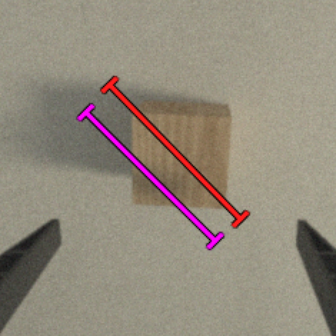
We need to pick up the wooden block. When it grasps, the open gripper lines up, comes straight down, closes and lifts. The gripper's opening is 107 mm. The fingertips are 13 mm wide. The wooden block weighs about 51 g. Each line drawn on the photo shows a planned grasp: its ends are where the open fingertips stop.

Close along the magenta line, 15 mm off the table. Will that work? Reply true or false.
false
